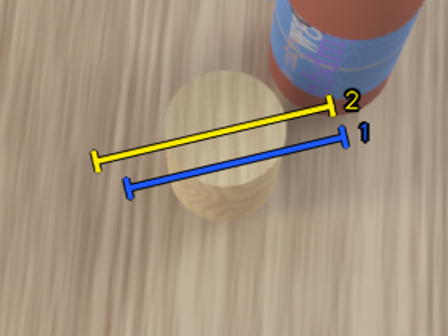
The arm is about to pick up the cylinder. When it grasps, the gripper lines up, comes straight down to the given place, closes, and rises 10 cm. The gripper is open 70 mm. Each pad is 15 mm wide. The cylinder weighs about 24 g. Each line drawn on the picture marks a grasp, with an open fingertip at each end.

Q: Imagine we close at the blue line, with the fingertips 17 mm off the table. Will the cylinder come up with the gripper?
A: Yes.
